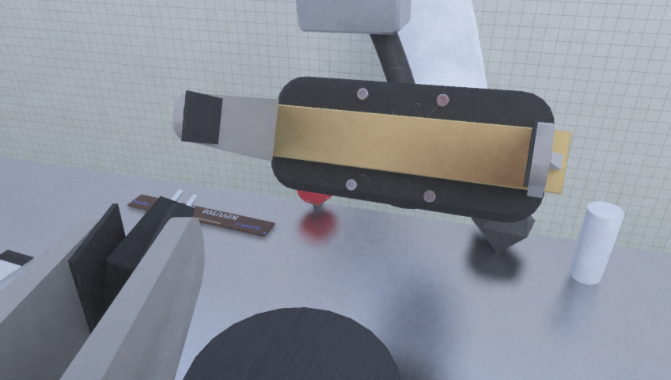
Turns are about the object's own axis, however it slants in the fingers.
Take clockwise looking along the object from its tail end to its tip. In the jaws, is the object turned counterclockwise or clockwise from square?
clockwise

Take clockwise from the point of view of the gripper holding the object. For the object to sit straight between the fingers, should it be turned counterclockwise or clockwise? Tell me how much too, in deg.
counterclockwise, 19°

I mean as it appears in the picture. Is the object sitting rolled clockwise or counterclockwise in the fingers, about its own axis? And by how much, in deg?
clockwise, 19°

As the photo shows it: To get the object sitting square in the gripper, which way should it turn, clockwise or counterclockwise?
counterclockwise
